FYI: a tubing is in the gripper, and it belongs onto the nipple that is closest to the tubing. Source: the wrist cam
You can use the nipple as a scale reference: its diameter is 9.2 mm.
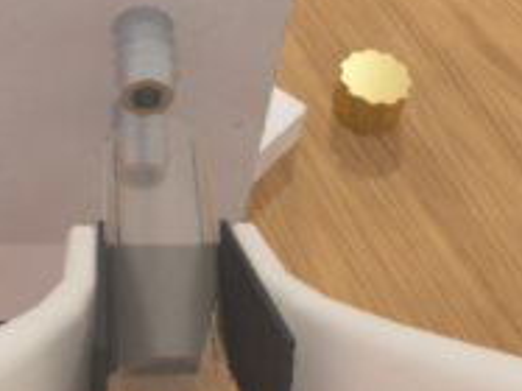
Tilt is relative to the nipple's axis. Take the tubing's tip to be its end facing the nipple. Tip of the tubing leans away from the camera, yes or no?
Yes
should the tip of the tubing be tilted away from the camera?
no
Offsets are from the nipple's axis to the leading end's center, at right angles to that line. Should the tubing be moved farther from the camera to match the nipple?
Yes
